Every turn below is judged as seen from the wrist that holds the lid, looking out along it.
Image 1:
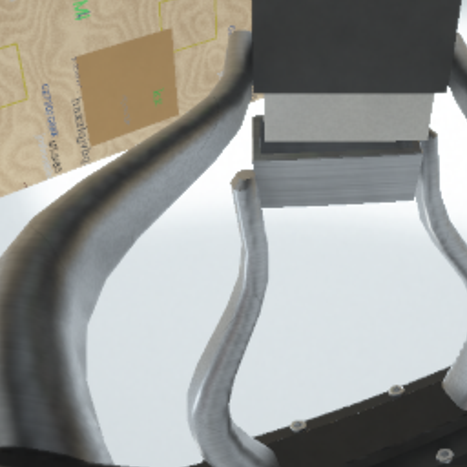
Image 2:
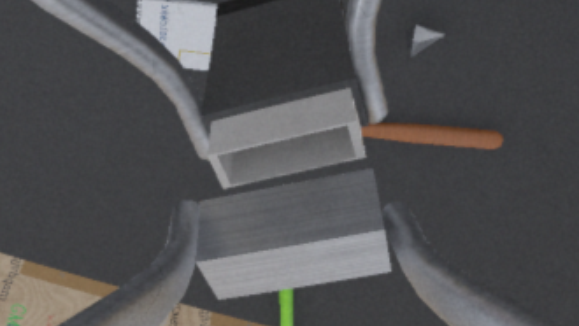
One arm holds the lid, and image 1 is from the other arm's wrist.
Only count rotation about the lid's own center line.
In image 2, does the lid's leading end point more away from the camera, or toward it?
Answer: away
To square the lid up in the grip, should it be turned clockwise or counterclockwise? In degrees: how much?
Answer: clockwise, 17 deg
